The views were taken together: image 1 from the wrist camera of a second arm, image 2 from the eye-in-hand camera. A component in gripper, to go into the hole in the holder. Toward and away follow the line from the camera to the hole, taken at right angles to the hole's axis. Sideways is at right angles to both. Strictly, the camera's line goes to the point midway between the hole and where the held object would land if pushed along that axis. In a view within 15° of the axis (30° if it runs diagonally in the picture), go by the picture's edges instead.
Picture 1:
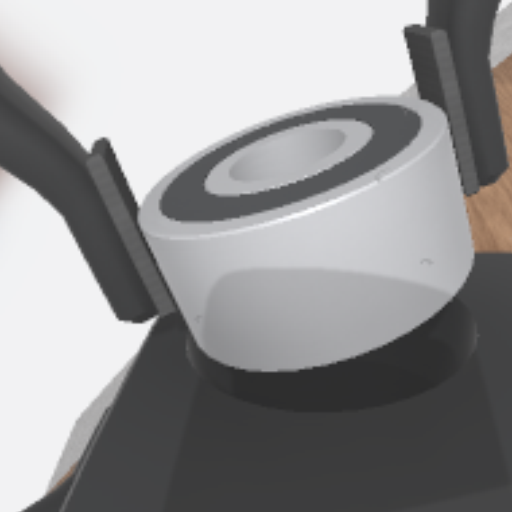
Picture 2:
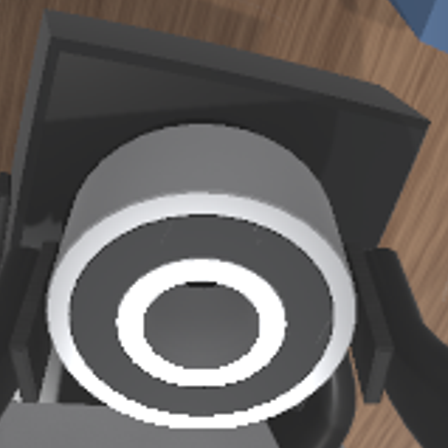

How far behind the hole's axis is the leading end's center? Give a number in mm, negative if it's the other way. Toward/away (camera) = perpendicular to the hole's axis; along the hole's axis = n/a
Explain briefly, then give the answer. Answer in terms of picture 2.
Picture 2: leading end at (201, 247), hole at (188, 237)
Picture 1: leading end at (328, 274), hole at (331, 325)
Let g be the gap along the axis, d the offset away from picture 2's camera, and s the offset to the right in picture 2
s ≈ 1.2 mm
In picture 2 it looks 2.4 mm out along the axis: 0.57 g + 0.82 d - 0.01 s = 2.4
In picture 1 it looks 7.3 mm out along the axis: 0.87 g - 0.4 d + 0.27 s = 7.3
Solving: g = 7.1 mm, d = -2.0 mm
=> -2.0
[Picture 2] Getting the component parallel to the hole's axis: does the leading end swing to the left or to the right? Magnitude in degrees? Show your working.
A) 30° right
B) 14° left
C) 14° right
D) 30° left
Leading end at (201, 247)
10 mm back along its center line: (201, 287)
If it were straight, that would be at (219, 284)
The difference has a component of 17.7 px to the left
At about 6.99 px/mm, that's 17.7 / 6.99 = 2.5 mm
Its rear end leans asin(2.5 / 10) = 14° that way, so its leading end points to the right
=> B
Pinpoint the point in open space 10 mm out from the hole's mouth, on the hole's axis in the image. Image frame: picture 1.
(328, 261)
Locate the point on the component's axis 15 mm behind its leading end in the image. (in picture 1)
(295, 180)
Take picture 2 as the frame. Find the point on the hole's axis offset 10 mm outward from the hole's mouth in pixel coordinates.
(203, 270)
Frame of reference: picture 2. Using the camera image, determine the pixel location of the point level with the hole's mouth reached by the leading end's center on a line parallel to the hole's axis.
(190, 225)
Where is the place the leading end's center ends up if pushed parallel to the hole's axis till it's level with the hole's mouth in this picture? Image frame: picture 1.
(330, 317)
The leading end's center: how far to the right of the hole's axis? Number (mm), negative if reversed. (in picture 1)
-0.1
